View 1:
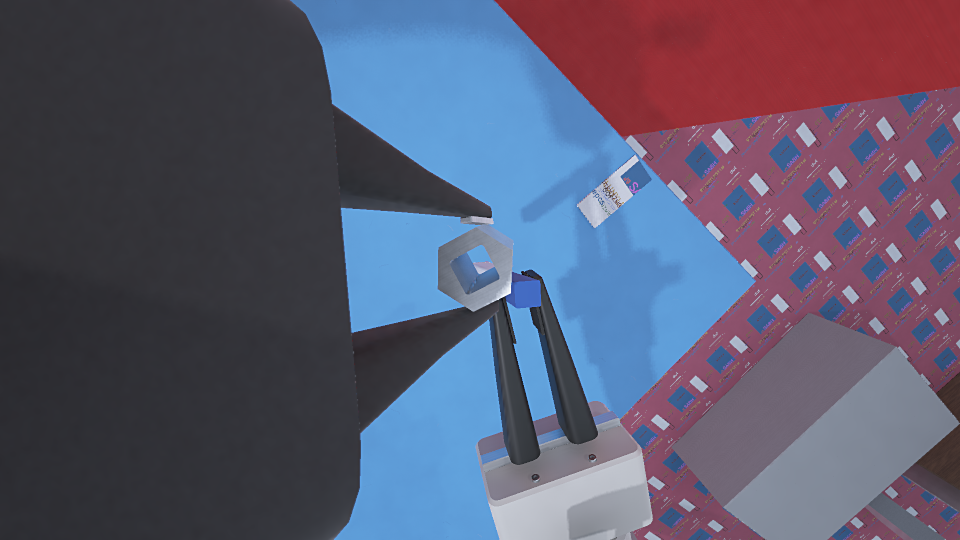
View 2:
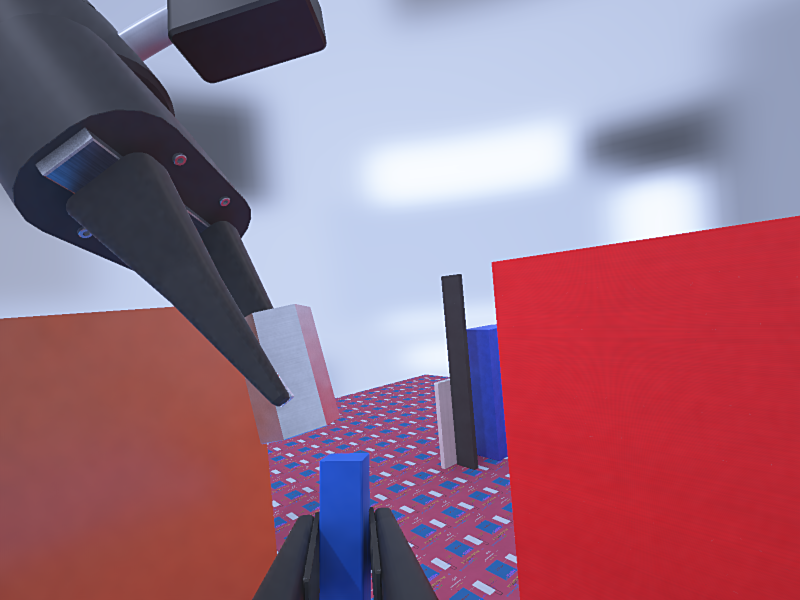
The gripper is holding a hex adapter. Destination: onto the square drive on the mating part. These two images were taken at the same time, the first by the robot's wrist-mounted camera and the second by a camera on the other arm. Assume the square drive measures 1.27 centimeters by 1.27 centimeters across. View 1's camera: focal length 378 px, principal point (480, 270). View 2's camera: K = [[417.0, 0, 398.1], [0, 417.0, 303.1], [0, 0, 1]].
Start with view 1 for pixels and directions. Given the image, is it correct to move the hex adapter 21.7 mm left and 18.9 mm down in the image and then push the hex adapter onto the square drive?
Not yet. That move goes the wrong way. Swing the hex adapter's tail end 14.5 degrees right and 4.5 degrees up in the image, pivoting on its leading end. Turn it 25.0 degrees clockwise, as seen from its tail end. Move the hex adapter 21.7 mm right and 18.9 mm down in the image. Then push it straight on.
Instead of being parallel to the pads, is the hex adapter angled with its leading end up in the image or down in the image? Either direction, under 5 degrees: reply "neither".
Up
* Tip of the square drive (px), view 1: (527, 294)
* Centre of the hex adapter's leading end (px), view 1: (484, 255)
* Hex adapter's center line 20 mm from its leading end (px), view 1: (480, 261)
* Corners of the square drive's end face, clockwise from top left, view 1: (514, 282), (540, 280), (541, 306), (515, 308)
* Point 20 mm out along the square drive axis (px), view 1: (541, 300)
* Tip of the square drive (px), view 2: (345, 457)
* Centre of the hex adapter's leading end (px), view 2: (302, 430)
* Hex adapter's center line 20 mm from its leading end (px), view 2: (288, 376)
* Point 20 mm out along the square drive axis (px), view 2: (345, 389)
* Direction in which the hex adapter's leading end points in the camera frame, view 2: [0.28, 0.95, -0.13]
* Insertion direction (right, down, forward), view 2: [0.03, 0.98, -0.18]
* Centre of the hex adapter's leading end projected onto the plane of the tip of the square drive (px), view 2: (301, 446)
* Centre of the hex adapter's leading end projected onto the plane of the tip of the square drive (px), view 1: (482, 254)
